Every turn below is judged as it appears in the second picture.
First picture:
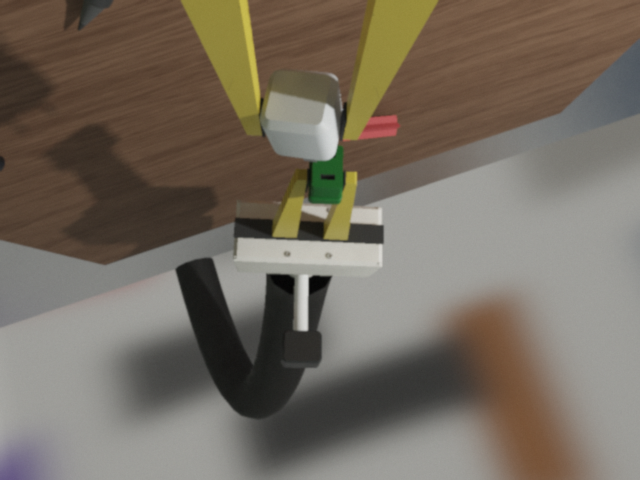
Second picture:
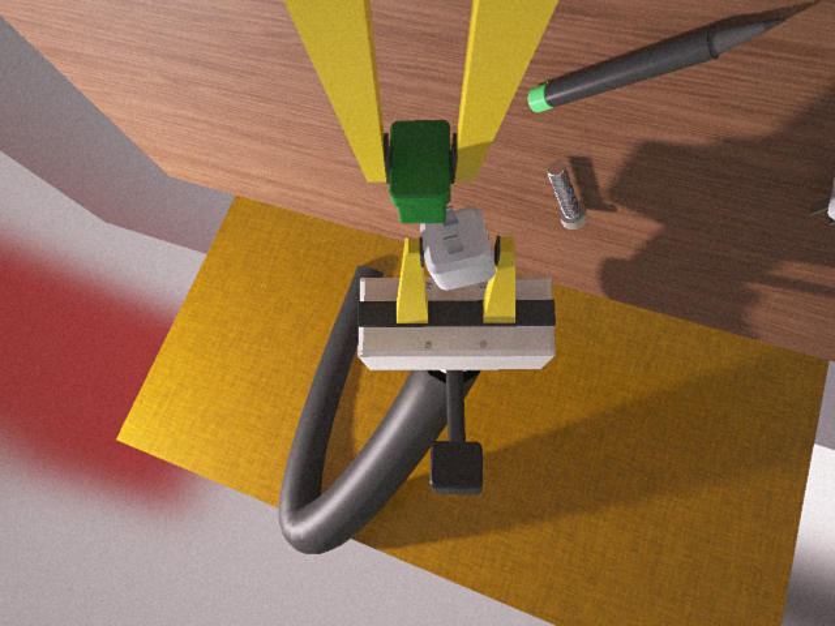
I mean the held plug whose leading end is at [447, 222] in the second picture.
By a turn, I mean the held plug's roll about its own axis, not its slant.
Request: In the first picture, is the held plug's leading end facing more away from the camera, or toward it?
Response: away
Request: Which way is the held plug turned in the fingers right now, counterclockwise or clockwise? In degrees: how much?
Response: 9.7 degrees counterclockwise
